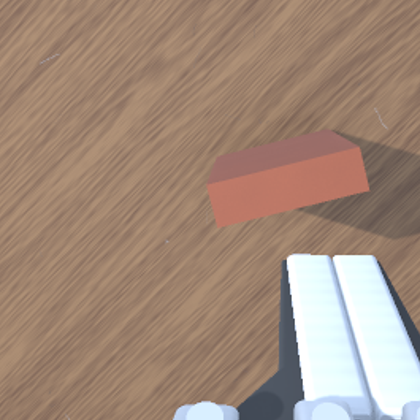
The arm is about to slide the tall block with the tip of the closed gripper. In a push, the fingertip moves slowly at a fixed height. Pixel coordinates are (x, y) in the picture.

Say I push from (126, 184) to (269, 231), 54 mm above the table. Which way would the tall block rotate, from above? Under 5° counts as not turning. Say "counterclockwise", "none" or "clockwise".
counterclockwise
